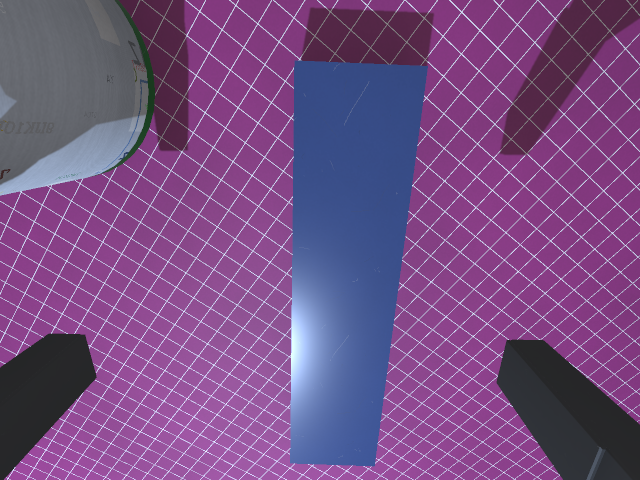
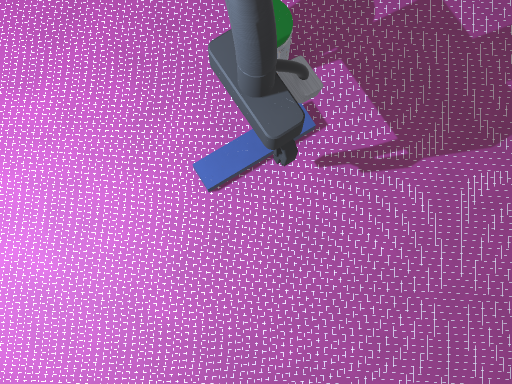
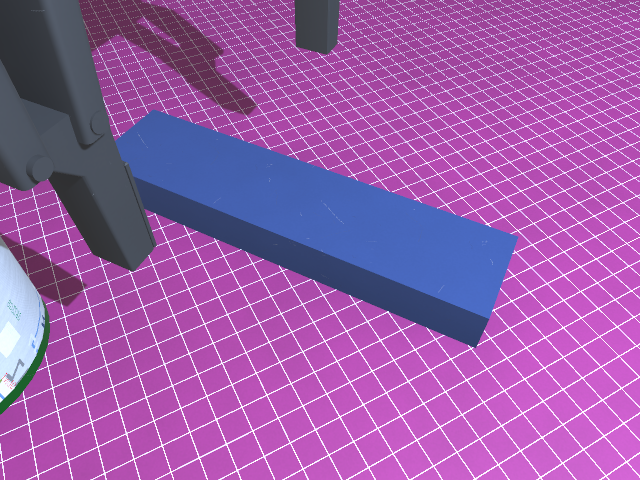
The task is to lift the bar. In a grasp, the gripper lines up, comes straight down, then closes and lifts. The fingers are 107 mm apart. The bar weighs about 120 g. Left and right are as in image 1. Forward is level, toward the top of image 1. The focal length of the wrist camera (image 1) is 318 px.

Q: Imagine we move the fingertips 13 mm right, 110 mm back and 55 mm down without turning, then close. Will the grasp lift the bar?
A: No

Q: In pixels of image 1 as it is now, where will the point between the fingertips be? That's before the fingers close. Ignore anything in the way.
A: [333, 457]

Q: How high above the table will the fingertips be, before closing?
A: 5 mm
